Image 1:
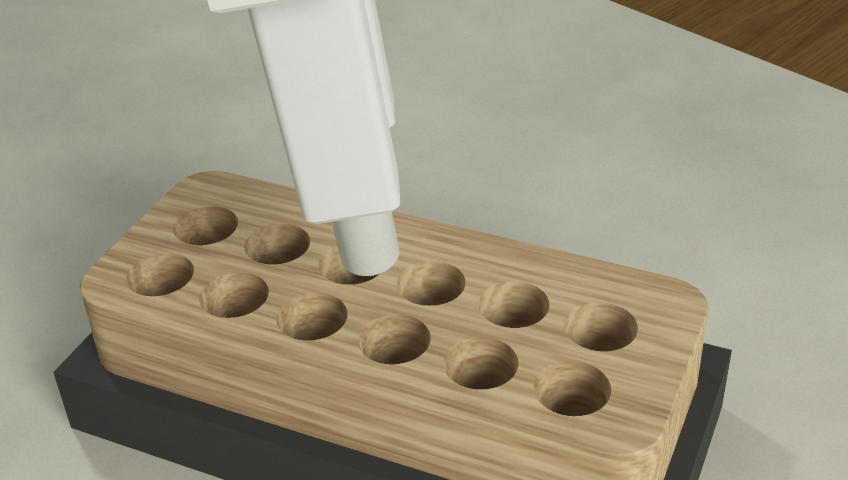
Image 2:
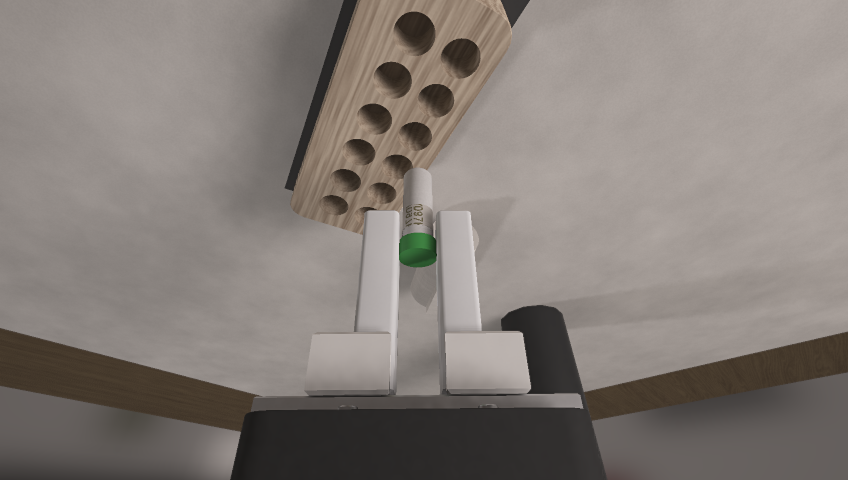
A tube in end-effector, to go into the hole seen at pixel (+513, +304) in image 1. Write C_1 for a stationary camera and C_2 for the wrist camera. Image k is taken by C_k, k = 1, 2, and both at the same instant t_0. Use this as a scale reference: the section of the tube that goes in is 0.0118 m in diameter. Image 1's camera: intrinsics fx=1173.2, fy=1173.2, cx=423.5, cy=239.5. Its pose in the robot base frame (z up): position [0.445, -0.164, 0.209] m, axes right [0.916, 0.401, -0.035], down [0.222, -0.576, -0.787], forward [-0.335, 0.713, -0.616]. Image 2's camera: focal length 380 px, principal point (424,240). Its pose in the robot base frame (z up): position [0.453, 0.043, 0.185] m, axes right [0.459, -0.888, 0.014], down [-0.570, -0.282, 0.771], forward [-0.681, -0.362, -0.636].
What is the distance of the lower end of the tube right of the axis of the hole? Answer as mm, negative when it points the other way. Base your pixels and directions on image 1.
-29

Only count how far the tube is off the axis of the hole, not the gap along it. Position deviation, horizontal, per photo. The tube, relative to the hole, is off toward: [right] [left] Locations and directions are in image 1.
Left

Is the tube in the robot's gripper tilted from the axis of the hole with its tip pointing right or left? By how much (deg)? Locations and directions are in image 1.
right, 6°

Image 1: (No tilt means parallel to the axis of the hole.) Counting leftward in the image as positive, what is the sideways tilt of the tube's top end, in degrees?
6°

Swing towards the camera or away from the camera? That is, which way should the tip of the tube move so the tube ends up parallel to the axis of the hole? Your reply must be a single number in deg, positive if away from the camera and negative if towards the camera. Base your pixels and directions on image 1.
0

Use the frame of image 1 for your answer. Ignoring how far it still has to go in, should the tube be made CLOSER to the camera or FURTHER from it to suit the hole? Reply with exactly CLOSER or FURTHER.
FURTHER

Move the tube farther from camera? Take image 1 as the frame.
Yes
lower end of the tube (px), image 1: (371,258)
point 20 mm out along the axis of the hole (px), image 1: (515,231)
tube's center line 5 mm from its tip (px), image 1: (366,239)
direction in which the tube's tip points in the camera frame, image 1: [0.15, 0.78, 0.61]
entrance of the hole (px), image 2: (392,81)
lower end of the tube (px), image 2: (417,176)
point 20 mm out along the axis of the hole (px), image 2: (390,108)
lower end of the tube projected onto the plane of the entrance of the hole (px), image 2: (417,143)
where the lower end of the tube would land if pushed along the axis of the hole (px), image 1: (378,343)
